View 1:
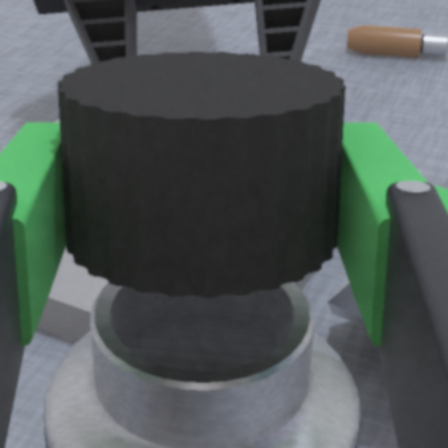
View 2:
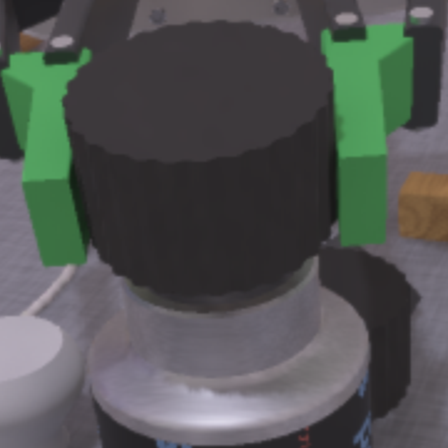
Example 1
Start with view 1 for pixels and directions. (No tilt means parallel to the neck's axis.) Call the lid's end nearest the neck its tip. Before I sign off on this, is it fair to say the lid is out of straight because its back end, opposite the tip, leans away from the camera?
Yes

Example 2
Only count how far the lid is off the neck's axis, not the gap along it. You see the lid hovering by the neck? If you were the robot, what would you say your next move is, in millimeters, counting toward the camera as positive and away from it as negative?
+4.5 mm

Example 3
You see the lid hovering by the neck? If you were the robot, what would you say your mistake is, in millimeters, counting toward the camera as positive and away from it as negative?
-4.5 mm

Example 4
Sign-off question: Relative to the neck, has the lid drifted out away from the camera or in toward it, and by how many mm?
Out away from the camera, 4.5 mm
